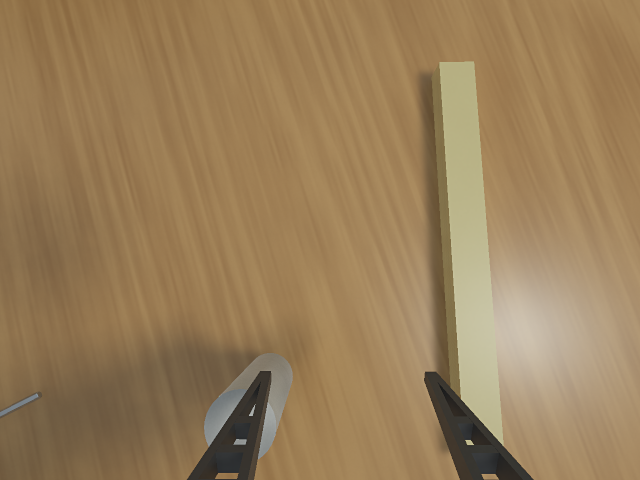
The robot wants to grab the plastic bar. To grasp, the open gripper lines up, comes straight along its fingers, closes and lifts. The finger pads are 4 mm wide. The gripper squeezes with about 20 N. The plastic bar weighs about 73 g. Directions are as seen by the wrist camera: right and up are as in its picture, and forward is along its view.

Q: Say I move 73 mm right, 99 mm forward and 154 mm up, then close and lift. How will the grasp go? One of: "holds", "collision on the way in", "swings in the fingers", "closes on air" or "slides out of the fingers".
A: holds

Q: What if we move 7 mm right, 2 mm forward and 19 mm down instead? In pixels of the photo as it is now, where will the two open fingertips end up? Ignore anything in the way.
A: (290, 424) and (441, 425)

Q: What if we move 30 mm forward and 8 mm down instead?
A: (279, 369) and (406, 369)

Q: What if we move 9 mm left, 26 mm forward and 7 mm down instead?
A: (259, 371) and (388, 371)
